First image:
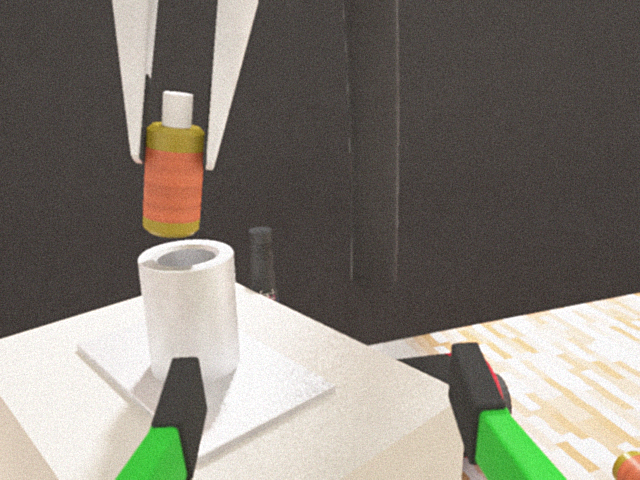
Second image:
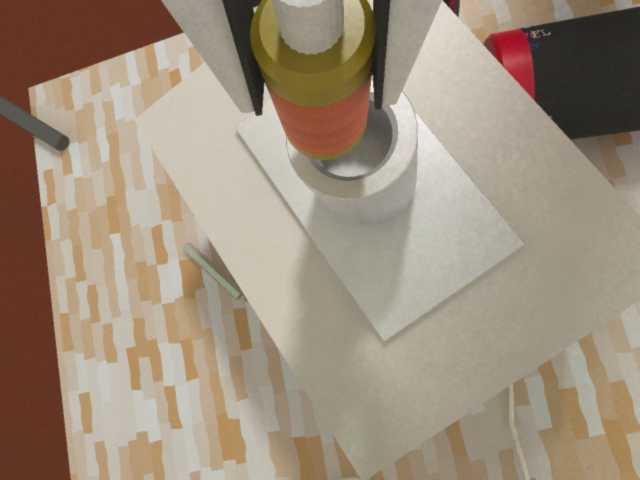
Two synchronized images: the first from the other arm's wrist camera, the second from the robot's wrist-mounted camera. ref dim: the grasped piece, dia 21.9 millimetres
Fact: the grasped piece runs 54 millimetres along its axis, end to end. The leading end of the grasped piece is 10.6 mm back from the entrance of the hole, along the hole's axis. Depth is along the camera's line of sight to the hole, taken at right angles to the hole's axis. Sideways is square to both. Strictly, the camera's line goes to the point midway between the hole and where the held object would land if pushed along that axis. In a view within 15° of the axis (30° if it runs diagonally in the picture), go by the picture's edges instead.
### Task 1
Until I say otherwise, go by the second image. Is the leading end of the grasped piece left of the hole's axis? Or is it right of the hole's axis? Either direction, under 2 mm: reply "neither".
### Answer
Left
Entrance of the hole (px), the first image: (186, 254)
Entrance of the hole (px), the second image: (349, 134)
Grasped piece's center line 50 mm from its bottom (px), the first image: (177, 105)
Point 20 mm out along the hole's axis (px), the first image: (181, 207)
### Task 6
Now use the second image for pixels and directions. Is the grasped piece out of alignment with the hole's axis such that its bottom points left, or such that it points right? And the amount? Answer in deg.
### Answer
Left, 8 degrees
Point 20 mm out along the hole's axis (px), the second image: (337, 104)
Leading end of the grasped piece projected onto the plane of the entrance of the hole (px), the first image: (173, 255)
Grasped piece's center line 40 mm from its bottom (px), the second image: (312, 32)
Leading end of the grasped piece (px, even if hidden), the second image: (325, 122)
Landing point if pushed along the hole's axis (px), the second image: (332, 136)
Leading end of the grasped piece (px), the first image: (170, 230)
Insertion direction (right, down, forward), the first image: [0.02, 0.95, 0.31]
